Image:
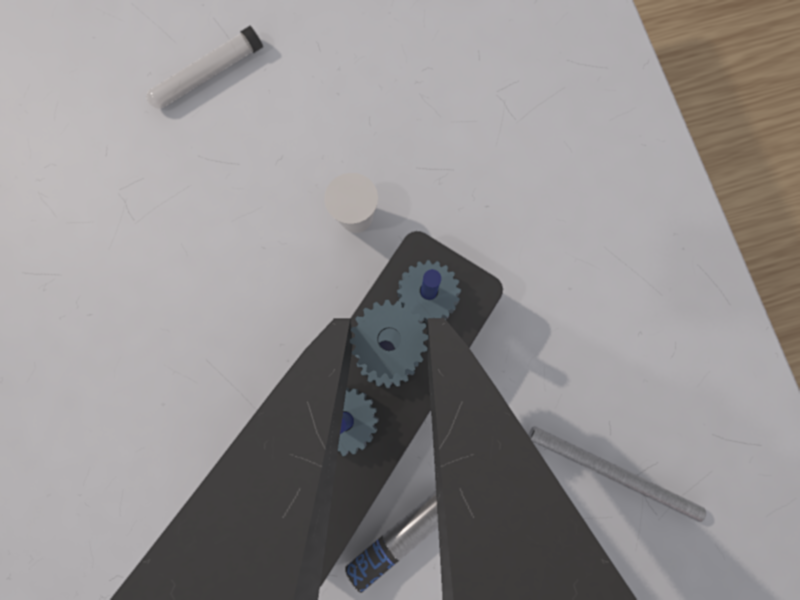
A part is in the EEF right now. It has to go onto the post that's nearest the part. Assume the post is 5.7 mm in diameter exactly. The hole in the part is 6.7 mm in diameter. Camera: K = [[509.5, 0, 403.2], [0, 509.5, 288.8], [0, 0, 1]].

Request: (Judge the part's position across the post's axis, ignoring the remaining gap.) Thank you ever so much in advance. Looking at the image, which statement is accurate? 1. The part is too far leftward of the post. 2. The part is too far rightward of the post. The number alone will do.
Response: 2
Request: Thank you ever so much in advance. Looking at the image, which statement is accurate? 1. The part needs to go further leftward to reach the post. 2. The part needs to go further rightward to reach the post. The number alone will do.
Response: 1
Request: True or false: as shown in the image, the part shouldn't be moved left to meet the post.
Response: False
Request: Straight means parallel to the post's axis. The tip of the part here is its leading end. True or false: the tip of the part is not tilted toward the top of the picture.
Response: False
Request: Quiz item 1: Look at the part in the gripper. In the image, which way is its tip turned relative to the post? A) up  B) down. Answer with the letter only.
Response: A
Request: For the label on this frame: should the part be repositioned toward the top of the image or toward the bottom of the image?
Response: Bottom
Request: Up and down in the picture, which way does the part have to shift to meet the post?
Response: Down
